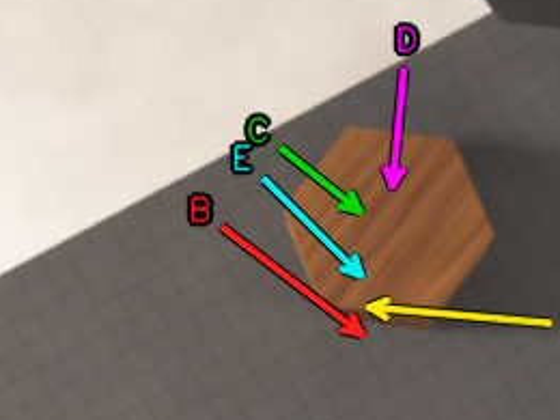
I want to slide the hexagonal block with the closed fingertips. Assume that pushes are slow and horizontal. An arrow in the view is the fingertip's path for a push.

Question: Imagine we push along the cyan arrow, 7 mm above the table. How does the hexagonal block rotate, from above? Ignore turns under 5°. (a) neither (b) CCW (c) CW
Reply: b
